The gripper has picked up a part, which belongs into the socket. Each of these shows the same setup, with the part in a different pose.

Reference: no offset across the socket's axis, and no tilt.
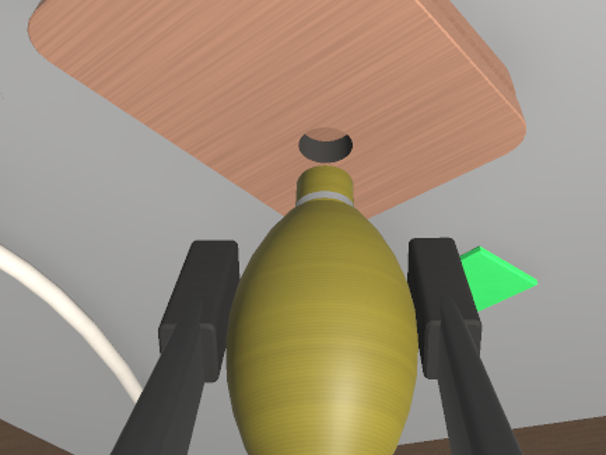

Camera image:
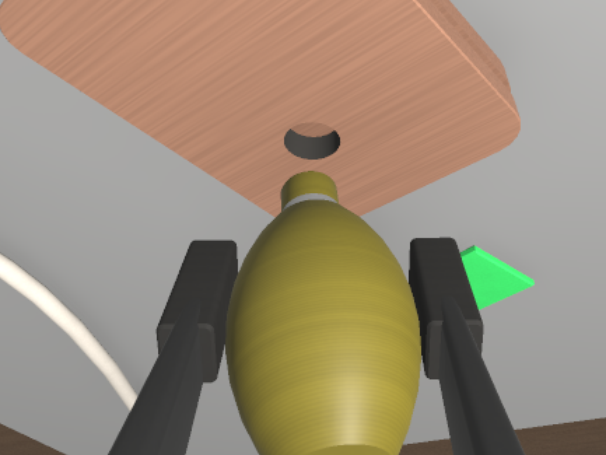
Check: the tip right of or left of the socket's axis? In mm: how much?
left, 0.3 mm
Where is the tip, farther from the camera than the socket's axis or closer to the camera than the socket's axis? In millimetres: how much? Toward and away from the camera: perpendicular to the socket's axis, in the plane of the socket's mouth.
farther, 7.3 mm
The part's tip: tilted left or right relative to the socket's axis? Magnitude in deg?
left, 6°
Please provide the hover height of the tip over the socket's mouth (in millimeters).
8.1 mm

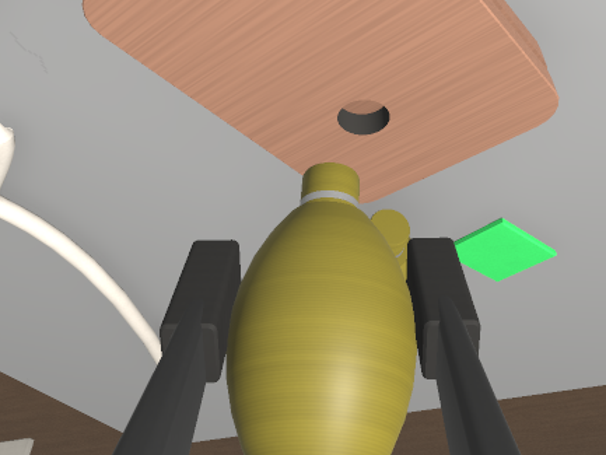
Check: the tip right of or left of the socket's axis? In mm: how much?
left, 7.8 mm
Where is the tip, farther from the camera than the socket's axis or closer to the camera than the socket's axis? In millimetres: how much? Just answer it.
closer, 0.9 mm
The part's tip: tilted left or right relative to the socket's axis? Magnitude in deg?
right, 3°
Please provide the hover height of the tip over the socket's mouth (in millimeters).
17.9 mm

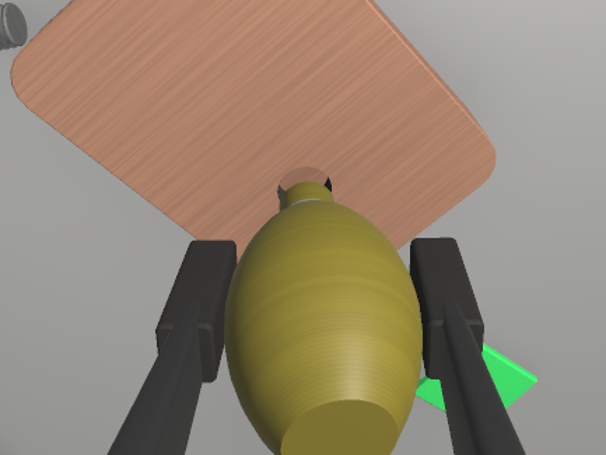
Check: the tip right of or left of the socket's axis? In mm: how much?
0.0 mm
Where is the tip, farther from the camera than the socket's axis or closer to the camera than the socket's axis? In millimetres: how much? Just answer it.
0.0 mm
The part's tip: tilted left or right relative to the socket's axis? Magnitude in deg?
0°
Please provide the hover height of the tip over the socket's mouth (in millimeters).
5.4 mm

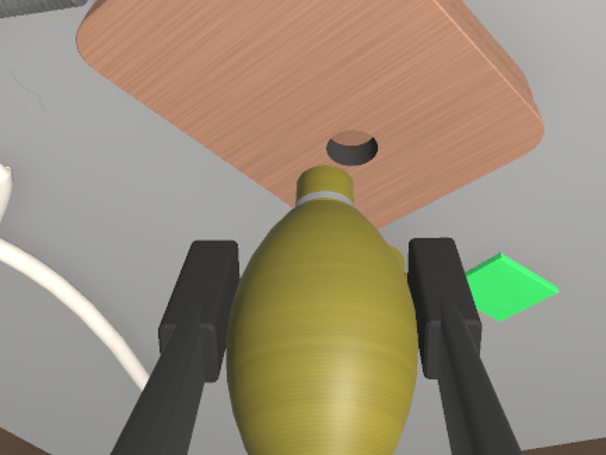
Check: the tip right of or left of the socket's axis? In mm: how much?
left, 6.4 mm
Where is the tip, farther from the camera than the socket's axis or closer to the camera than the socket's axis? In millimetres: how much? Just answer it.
closer, 4.9 mm
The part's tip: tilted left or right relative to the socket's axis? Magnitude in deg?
0°
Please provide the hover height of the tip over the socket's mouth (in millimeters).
14.6 mm

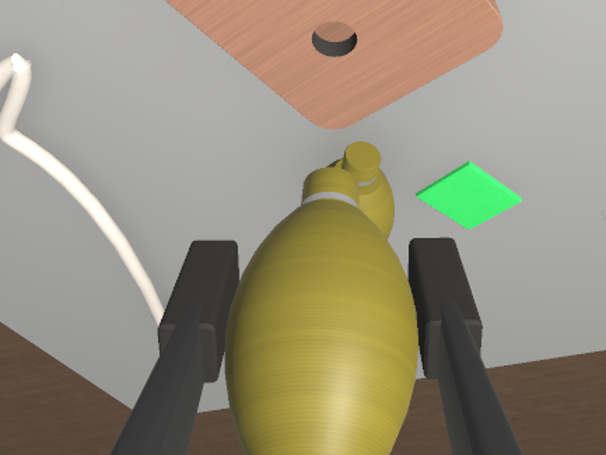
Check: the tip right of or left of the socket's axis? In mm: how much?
right, 0.1 mm
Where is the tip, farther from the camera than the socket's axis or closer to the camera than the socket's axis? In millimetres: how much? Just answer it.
farther, 3.5 mm
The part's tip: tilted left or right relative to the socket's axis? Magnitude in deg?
right, 1°
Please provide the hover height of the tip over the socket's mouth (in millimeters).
47.8 mm
